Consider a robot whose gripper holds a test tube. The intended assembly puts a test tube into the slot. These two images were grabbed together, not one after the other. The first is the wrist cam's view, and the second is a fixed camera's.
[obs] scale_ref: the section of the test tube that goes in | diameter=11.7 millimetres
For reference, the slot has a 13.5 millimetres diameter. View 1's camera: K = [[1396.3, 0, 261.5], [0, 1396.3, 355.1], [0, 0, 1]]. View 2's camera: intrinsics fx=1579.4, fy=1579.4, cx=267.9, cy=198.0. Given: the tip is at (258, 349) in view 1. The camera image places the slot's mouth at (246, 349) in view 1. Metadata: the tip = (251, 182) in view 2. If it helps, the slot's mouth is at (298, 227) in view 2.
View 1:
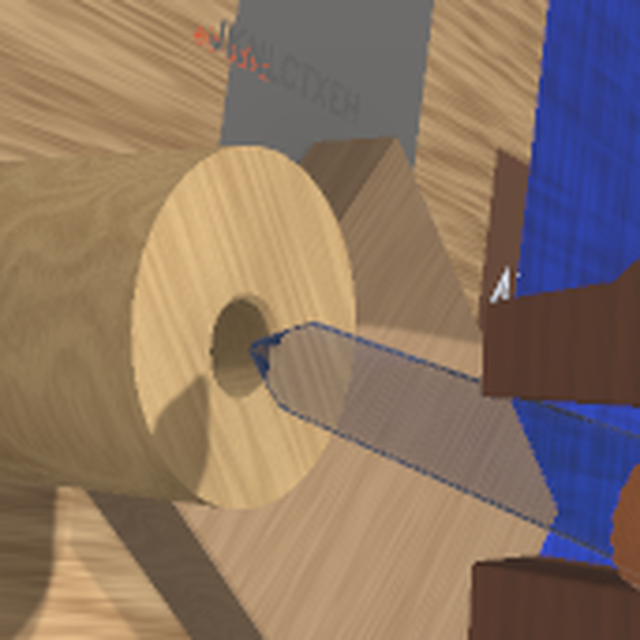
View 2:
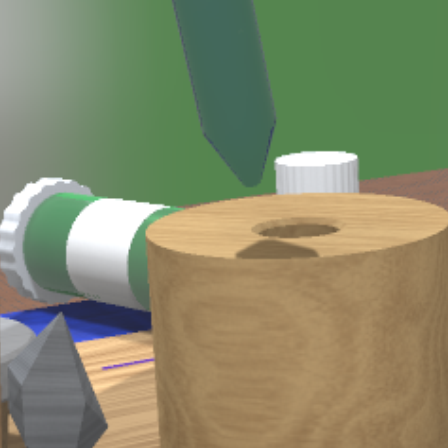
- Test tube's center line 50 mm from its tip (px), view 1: (542, 463)
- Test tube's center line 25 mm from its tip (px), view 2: (220, 39)
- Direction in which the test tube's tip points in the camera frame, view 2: [0.18, 0.85, 0.50]

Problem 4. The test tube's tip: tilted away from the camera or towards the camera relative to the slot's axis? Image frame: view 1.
Away
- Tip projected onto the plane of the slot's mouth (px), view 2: (254, 235)
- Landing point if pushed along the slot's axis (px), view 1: (207, 347)

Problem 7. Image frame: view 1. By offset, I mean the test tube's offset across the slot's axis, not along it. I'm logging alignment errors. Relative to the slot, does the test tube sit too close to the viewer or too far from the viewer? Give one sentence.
It sits too close to the viewer.

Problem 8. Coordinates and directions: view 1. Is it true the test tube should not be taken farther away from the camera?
No
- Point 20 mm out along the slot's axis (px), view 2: (292, 104)
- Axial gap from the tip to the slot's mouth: 9 mm
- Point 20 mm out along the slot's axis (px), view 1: (369, 355)

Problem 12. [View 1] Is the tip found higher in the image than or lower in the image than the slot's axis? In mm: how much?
0 mm
